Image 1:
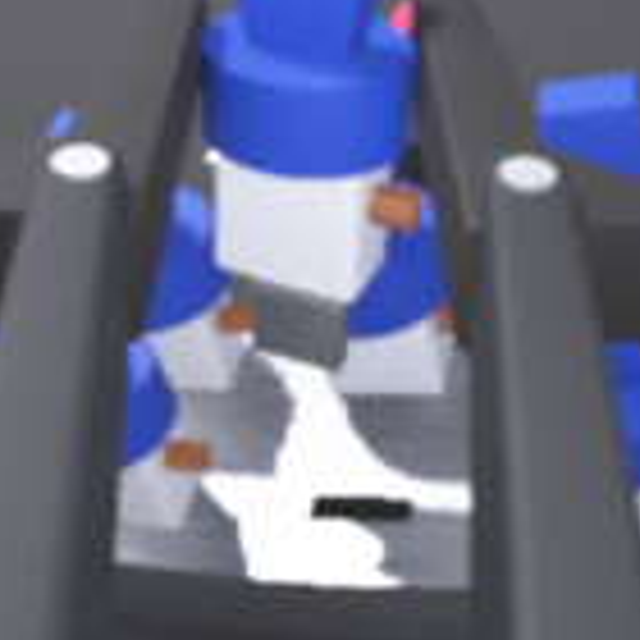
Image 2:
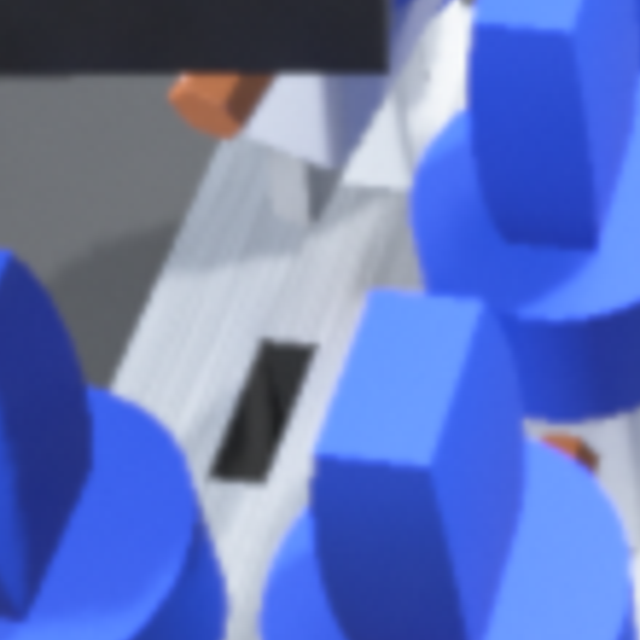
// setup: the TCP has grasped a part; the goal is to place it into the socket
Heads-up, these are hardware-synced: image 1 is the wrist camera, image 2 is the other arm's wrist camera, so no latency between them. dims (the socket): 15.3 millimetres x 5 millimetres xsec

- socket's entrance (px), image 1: (360, 508)
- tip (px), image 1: (298, 356)
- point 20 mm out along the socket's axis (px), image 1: (333, 432)
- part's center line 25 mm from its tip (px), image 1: (302, 212)
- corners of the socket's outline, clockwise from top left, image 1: (314, 493), (413, 496), (408, 522), (307, 519)
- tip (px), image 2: (332, 159)
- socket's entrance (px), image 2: (263, 410)
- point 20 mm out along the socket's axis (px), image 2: (218, 253)
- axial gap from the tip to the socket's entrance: 26.5 mm
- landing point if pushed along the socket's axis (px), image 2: (381, 373)
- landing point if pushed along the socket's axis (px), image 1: (336, 462)
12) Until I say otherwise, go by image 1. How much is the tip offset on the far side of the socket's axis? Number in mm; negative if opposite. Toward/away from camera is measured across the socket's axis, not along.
10.3
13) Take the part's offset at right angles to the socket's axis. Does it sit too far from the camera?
Yes.
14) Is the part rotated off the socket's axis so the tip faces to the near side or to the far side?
near side
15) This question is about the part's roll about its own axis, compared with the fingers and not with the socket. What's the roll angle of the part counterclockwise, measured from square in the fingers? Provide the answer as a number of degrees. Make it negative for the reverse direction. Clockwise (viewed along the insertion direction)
-23.6
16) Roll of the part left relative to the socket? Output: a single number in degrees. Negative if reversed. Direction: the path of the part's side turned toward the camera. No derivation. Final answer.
11.6
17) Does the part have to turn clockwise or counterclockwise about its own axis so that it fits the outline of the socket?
counterclockwise
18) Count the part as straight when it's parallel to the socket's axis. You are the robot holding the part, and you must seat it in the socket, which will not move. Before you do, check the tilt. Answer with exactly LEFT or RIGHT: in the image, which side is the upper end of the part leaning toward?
RIGHT
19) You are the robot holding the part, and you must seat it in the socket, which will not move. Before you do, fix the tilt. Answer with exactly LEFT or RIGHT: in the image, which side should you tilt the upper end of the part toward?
LEFT
